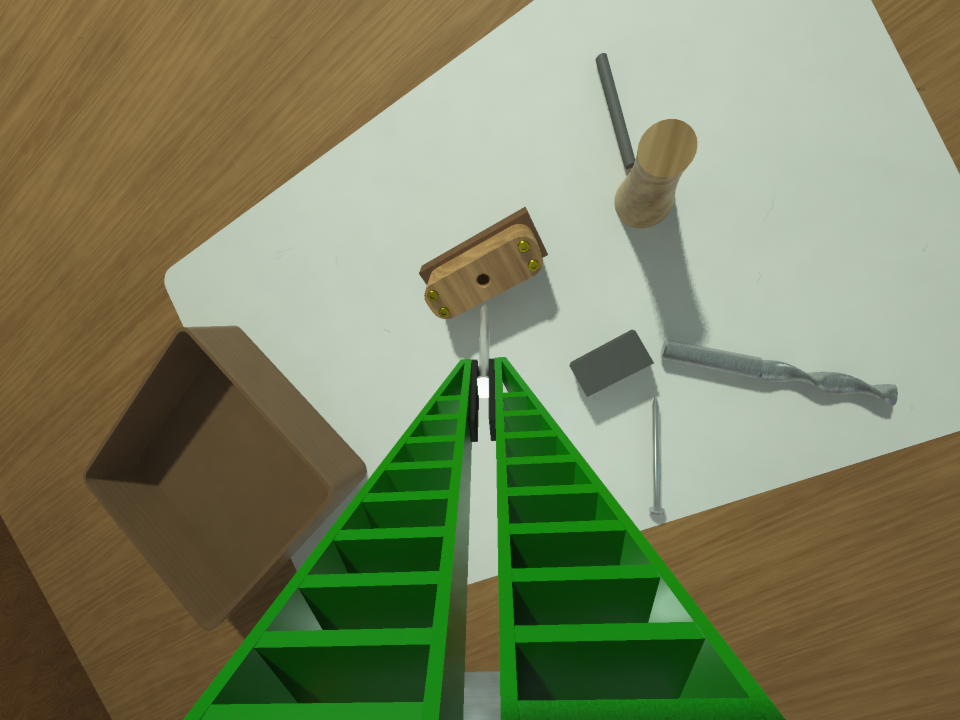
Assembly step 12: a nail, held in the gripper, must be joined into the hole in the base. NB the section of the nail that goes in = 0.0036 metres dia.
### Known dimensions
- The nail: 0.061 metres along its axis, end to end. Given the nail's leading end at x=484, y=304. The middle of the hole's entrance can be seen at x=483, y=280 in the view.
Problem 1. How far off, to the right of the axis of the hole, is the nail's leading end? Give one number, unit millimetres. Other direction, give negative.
1.1
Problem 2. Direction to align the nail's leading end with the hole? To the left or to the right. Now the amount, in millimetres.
left, 1.1 mm
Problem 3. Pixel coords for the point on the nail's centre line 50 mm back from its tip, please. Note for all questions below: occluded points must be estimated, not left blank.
x=484, y=368
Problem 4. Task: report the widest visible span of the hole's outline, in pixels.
12 px
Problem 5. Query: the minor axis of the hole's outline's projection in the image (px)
12 px
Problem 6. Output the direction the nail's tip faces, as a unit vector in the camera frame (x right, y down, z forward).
[0.02, -0.54, 0.84]
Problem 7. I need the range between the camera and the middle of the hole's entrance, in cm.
20.7 cm
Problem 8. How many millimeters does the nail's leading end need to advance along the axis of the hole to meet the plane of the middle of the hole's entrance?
27.8 mm
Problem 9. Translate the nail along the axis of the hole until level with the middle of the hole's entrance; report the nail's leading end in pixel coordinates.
x=485, y=280
